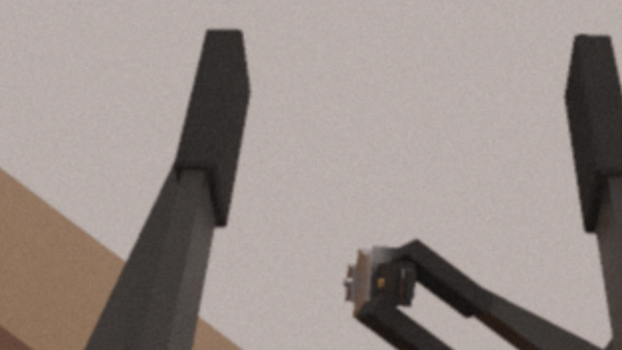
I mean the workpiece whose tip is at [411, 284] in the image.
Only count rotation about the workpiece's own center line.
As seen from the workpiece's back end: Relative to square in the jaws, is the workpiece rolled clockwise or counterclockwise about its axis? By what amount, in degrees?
Clockwise, 31°
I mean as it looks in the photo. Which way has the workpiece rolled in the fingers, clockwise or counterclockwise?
Counterclockwise
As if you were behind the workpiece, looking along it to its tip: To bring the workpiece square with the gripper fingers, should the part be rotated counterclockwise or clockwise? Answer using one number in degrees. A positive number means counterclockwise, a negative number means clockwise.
31
